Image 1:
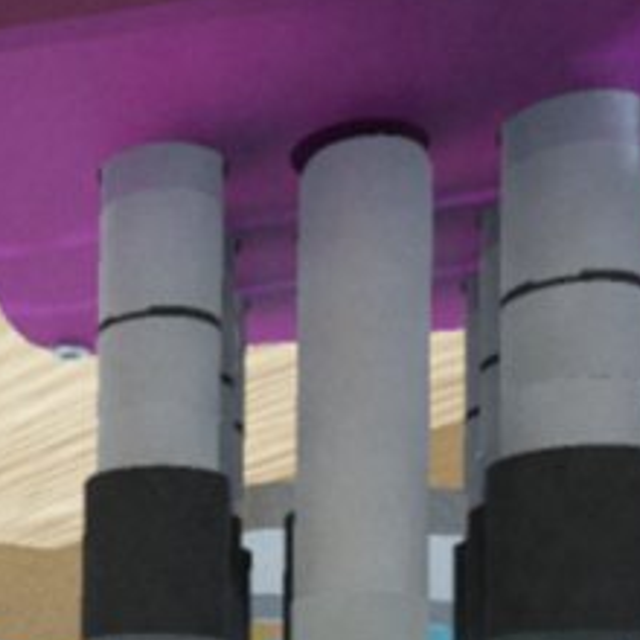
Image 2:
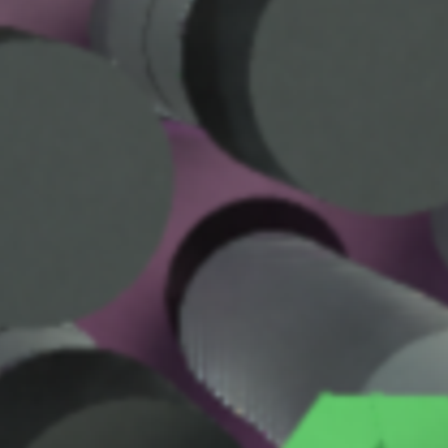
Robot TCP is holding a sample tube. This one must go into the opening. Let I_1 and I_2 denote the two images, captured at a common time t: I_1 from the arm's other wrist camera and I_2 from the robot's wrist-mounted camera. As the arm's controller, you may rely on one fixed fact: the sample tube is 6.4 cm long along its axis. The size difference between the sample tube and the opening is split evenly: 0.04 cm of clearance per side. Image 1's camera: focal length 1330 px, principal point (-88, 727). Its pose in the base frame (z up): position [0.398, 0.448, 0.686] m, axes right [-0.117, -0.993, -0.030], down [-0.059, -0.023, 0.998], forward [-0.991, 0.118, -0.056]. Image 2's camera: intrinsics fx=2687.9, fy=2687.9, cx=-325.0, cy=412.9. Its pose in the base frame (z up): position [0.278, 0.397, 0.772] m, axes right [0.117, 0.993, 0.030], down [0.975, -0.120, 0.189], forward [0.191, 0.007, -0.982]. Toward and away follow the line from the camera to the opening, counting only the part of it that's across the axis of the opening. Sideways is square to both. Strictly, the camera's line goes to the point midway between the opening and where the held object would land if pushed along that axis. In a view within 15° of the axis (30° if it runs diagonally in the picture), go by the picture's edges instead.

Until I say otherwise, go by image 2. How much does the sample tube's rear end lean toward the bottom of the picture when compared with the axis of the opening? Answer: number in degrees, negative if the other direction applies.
0.0
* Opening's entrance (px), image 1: (358, 151)
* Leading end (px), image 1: (364, 164)
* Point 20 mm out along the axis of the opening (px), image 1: (355, 425)
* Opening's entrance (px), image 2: (259, 290)
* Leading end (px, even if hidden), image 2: (263, 318)
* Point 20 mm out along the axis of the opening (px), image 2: (371, 357)
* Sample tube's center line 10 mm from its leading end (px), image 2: (316, 352)
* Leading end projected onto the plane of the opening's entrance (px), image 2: (256, 314)
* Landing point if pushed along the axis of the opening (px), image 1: (365, 143)
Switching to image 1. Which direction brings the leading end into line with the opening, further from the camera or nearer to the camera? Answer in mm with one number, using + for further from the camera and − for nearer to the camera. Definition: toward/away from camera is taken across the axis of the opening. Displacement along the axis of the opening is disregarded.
1.1
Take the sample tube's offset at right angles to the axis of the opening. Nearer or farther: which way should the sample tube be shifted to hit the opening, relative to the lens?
Farther
